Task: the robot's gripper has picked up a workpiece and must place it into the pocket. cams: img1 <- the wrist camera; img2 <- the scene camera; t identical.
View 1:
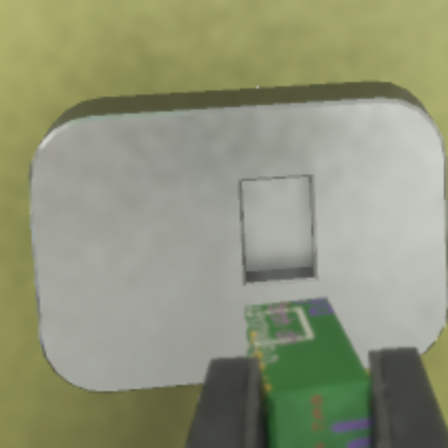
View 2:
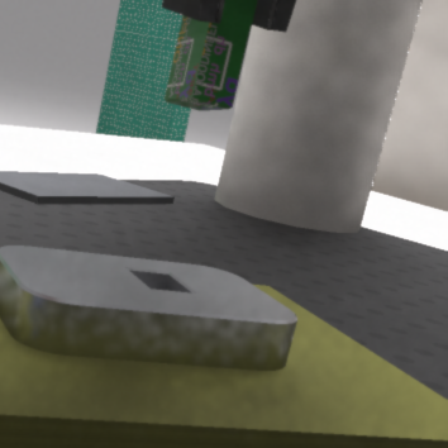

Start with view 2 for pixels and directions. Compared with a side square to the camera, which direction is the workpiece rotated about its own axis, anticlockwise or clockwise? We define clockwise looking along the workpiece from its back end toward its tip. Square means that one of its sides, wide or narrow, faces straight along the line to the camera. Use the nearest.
anticlockwise

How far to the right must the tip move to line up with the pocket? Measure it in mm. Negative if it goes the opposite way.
0.3

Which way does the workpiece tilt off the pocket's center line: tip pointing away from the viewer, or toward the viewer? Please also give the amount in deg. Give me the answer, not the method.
9.6° toward

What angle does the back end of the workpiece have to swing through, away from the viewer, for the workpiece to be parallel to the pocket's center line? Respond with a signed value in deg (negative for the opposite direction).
-9.6

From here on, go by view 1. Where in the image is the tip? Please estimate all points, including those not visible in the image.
[289, 366]

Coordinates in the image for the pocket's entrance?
[278, 231]

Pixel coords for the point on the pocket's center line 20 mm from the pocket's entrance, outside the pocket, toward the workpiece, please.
[284, 284]

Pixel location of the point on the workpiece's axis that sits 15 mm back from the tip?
[306, 417]

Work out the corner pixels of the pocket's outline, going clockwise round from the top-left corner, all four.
[241, 182], [311, 177], [315, 278], [246, 284]

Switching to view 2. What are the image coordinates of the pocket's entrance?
[160, 280]

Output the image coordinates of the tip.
[196, 105]

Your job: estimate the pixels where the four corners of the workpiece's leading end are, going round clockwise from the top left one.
[166, 102], [193, 100], [228, 109], [200, 110]

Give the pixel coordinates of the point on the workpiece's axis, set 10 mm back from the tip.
[206, 62]

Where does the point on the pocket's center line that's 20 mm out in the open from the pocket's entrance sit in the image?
[177, 200]

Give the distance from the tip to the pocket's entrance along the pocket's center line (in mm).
42.5

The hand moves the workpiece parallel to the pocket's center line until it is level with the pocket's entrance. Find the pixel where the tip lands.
[159, 279]

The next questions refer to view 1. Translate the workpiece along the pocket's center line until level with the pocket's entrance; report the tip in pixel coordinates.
[276, 231]
